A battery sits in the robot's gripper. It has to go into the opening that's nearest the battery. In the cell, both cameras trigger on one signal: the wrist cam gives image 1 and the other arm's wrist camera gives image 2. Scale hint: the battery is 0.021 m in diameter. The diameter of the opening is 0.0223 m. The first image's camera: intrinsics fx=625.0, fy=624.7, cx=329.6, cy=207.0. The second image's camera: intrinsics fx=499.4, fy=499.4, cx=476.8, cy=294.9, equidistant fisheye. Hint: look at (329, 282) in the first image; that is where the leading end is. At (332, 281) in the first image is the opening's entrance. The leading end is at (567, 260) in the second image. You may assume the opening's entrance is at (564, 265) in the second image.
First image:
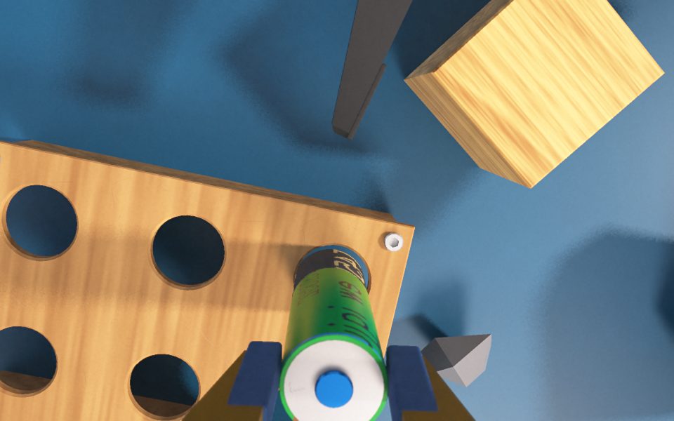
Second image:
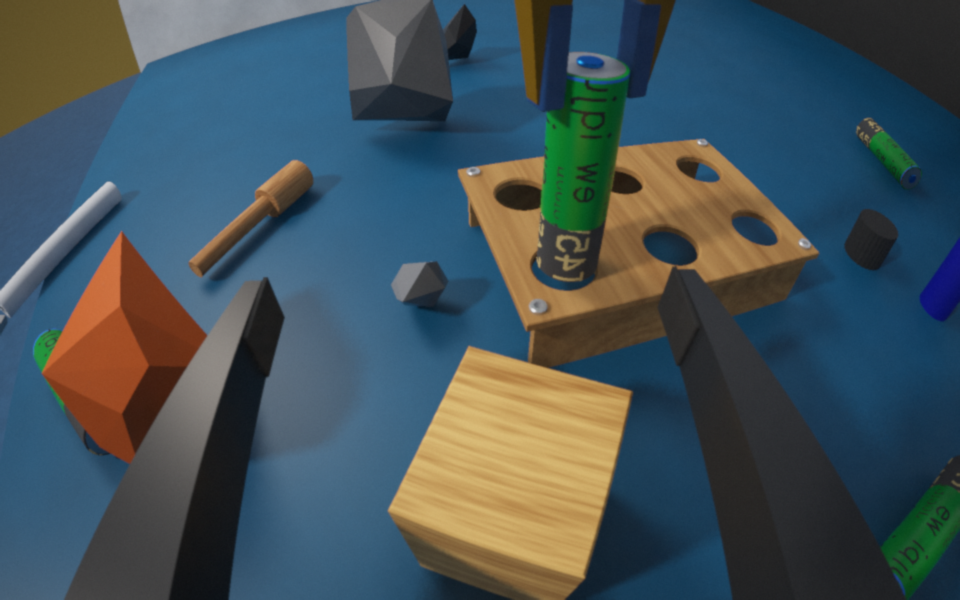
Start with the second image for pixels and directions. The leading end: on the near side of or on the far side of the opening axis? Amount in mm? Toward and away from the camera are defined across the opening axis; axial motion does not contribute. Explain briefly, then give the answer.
The second image: leading end at (567, 260), opening at (564, 265)
The first image: leading end at (329, 282), opening at (332, 281)
Let g be the gap along the axis, d the offset away from the second image's camera, and s the offset to the right in the second image
s ≈ 0.8 mm
In the second image it looks 1.8 mm out along the axis: 0.73 g + 0.68 d = 1.8
In the first image it looks -0.9 mm across the axis (right is positive): -0.68 d - 0.73 s = -0.9
Solving: g = 2.0 mm, d = 0.5 mm
Answer: 0.5 mm to the far side
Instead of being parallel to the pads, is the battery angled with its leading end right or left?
Right
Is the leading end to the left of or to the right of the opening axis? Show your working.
Leading end at (567, 260), opening at (564, 265)
Gap along the axis ≈ 2.1 mm
Pushed straight in, it lands at (566, 265)
Its miss has a component of 2.2 px right
Scale that way ≈ 2.9 px/mm
Offset = 2.2 / 2.9 = 0.8 mm
Answer: Right
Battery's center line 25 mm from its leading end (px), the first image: (330, 310)
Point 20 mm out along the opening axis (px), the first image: (333, 302)
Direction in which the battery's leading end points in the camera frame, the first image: [-0.01, -0.17, 0.99]
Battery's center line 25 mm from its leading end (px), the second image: (574, 201)
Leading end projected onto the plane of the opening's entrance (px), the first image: (329, 280)
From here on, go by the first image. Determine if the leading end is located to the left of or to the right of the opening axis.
Left
